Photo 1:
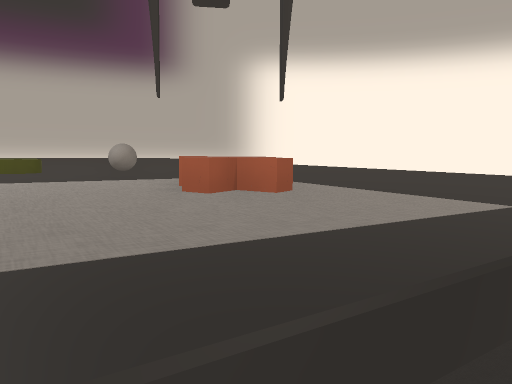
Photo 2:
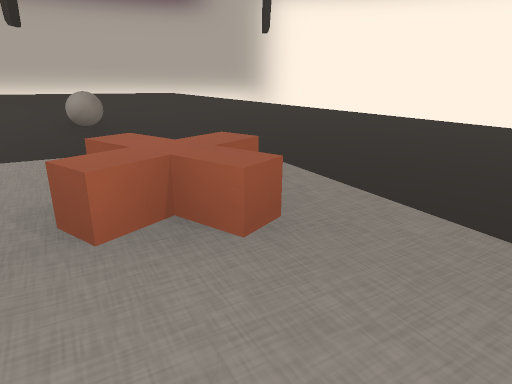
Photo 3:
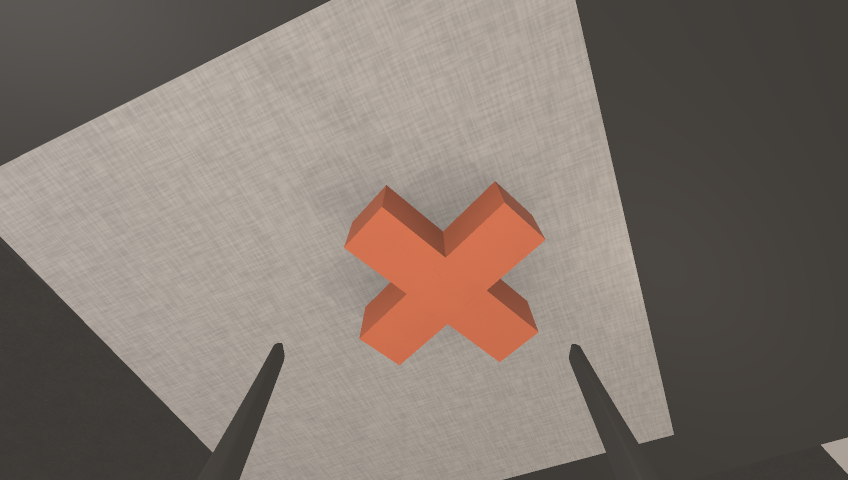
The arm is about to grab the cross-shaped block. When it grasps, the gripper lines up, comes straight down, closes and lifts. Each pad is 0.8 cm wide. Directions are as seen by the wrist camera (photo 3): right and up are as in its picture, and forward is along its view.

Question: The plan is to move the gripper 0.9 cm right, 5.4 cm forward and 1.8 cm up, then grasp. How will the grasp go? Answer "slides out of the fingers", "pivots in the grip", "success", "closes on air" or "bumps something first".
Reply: success

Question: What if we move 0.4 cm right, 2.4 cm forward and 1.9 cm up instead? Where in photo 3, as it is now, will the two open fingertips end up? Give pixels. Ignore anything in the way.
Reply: (311, 291) and (560, 292)

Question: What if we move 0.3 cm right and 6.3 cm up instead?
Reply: (292, 182) and (578, 184)

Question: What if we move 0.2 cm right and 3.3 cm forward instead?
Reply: (311, 331) and (550, 332)

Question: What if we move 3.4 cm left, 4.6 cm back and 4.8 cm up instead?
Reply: (101, 216) and (500, 219)

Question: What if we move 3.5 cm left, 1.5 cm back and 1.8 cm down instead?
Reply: (167, 413) and (483, 413)

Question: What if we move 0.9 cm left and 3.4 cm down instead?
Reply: (259, 440) and (545, 441)

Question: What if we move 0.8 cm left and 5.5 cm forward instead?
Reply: (302, 322) and (516, 323)

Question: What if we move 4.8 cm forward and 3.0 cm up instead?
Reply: (315, 263) and (537, 264)
